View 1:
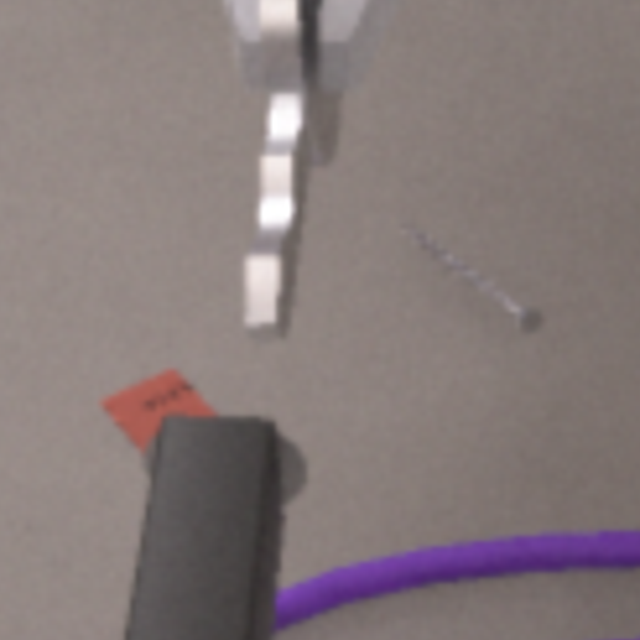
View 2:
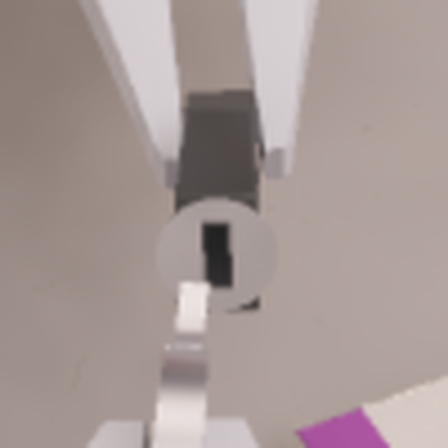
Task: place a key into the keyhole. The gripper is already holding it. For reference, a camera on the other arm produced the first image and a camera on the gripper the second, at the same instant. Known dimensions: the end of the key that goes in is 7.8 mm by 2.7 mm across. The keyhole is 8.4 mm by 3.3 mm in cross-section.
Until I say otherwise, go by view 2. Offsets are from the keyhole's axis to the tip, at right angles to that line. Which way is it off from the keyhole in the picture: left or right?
Left

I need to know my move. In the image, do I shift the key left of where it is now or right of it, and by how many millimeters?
Right of it, 2.3 mm

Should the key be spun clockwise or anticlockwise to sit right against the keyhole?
anticlockwise

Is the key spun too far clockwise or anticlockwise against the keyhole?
clockwise

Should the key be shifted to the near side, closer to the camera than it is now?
No

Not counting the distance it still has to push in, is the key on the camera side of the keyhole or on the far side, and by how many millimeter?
On the camera side, 1.9 mm.

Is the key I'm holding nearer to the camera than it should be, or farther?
It's nearer than it should be.

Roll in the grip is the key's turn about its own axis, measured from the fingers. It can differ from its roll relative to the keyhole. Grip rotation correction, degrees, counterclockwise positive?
+6.5°

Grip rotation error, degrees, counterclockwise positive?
-6.5°
